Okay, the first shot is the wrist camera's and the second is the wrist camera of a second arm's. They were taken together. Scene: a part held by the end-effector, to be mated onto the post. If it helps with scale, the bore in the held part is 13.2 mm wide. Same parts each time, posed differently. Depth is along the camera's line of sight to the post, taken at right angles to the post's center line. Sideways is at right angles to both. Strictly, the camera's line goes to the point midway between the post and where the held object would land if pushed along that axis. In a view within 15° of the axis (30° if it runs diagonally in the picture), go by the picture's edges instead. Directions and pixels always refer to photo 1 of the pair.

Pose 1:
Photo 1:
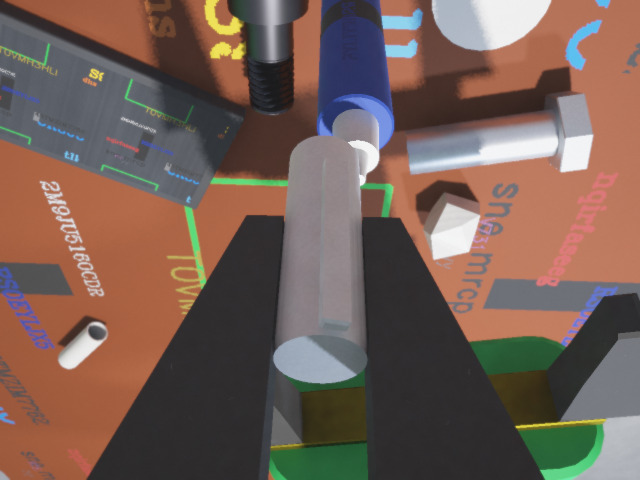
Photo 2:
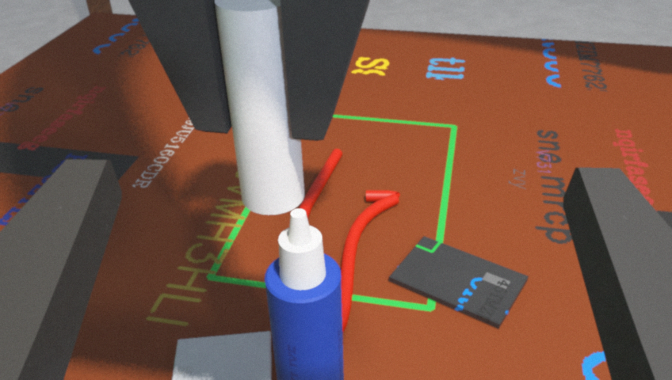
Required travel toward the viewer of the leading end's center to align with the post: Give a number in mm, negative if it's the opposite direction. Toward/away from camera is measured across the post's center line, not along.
-5.7
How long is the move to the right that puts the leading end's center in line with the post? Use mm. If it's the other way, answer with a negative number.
7.5

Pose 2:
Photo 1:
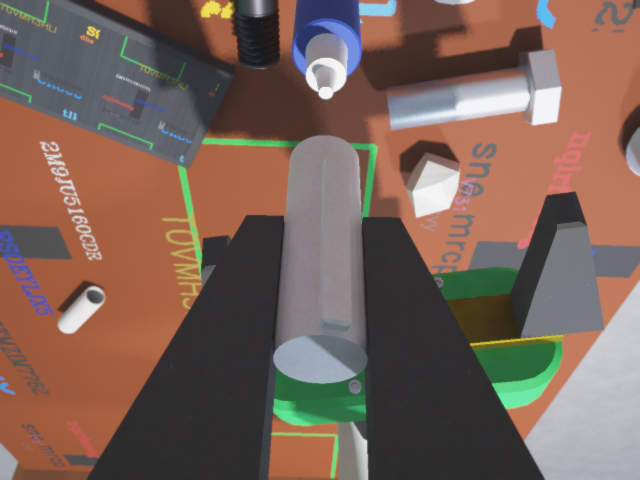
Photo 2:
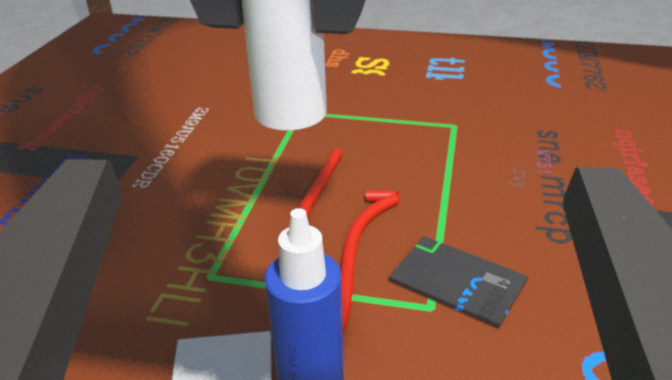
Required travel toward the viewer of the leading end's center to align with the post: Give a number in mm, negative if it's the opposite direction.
0.0
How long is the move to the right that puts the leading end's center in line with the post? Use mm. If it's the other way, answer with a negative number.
0.0

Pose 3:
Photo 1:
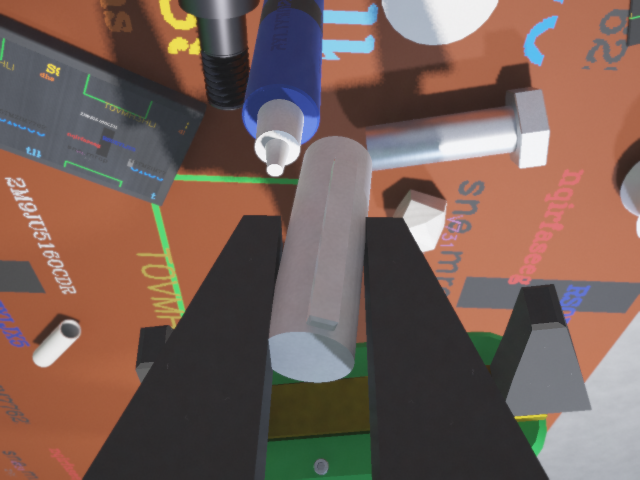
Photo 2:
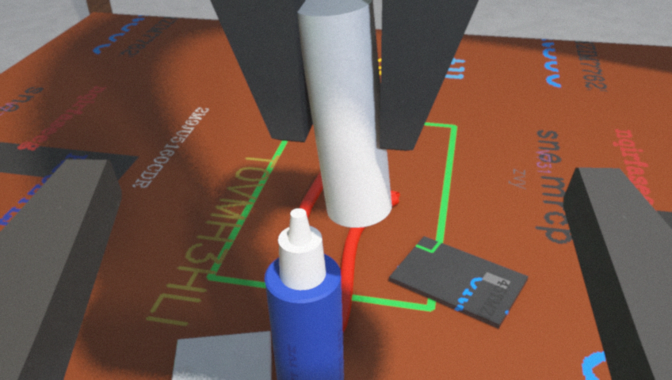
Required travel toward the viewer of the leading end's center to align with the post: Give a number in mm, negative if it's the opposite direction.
-4.0
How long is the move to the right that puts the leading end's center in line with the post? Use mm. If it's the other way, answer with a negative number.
-14.1

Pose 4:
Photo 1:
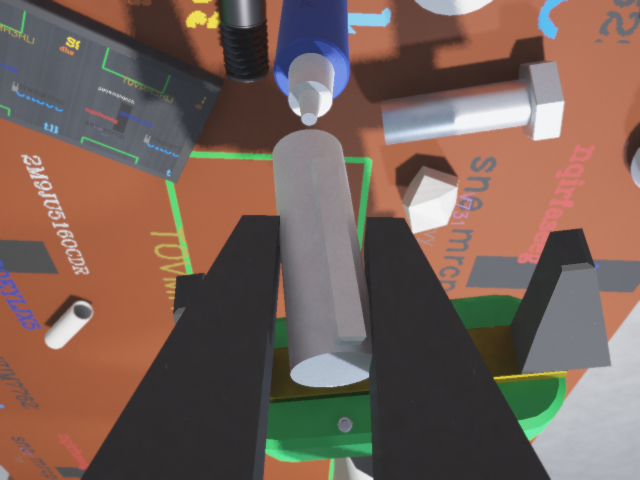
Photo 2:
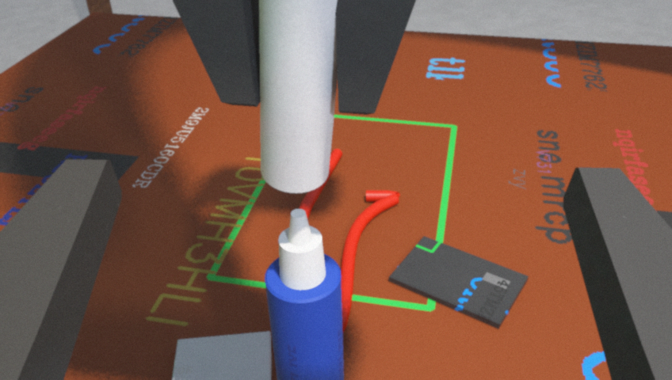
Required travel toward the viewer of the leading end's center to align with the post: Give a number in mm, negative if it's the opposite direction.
0.1
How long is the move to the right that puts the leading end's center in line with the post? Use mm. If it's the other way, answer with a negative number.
0.0

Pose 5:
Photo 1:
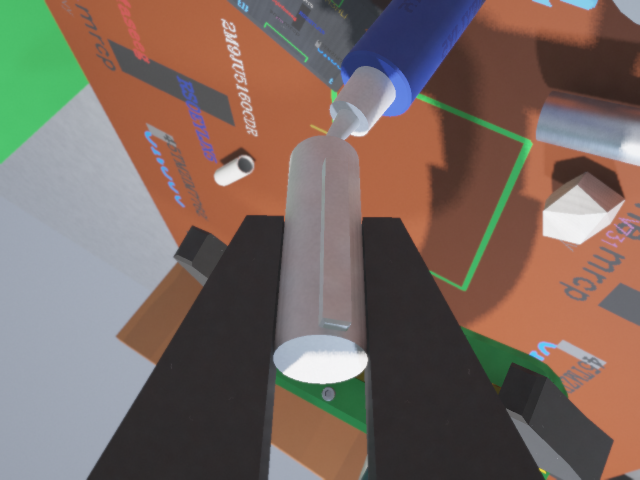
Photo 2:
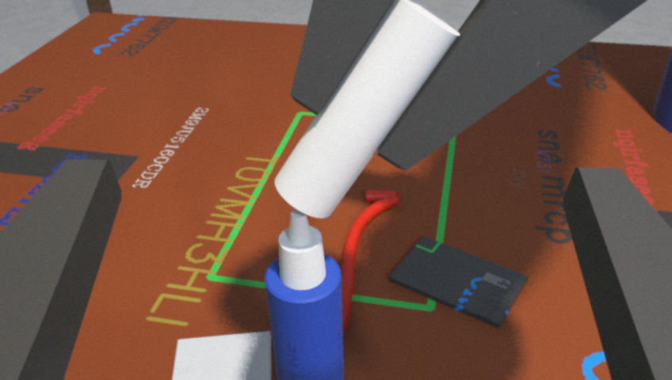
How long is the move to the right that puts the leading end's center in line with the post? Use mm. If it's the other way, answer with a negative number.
-1.6

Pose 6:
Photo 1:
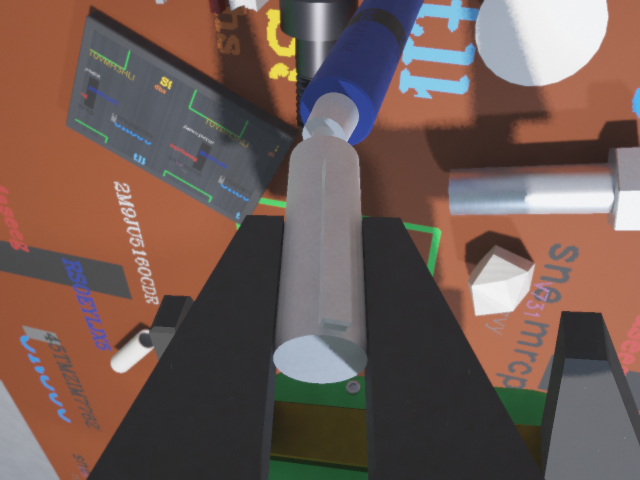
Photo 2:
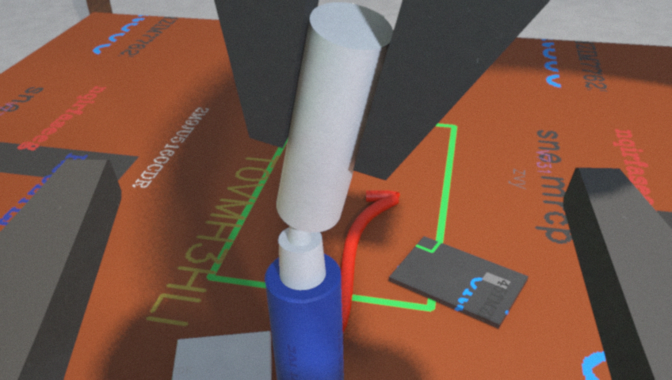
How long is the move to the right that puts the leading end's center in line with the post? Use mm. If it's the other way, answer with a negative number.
-2.7
